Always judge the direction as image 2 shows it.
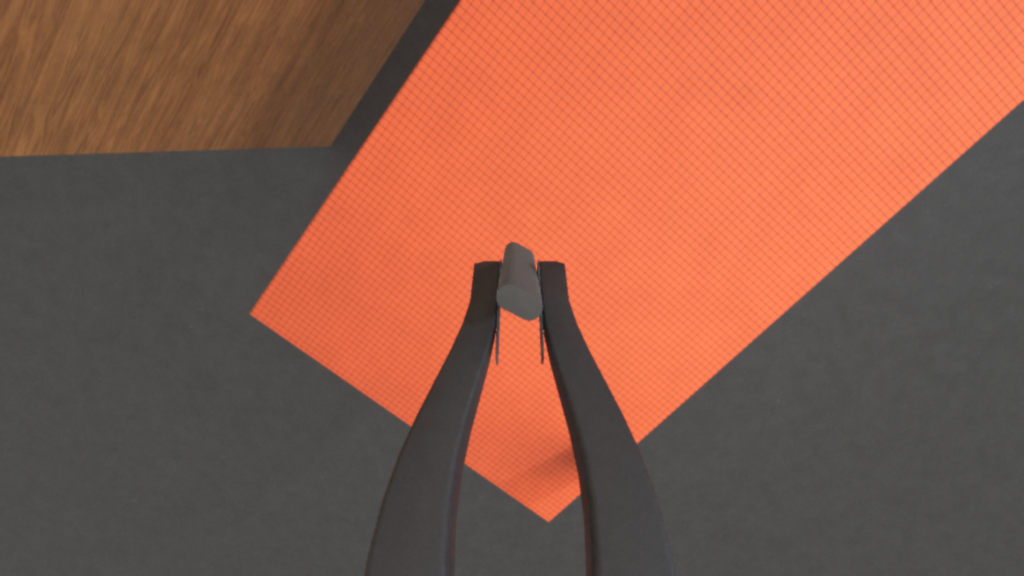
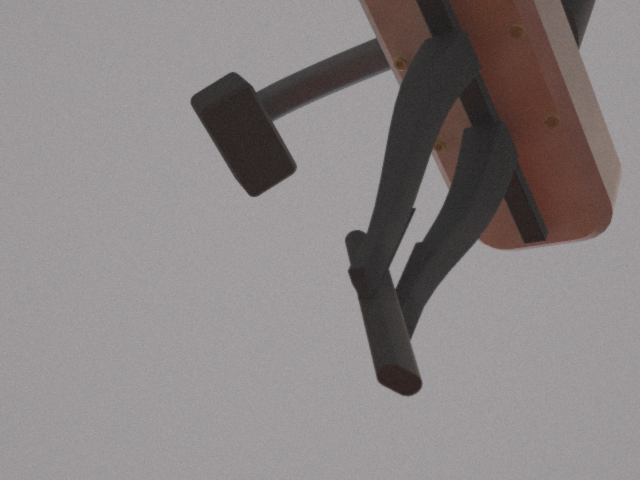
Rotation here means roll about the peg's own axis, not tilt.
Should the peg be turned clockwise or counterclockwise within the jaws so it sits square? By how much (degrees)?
Clockwise, 29.1°
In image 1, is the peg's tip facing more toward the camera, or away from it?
Away
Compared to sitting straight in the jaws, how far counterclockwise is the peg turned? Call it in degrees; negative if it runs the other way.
+29.1
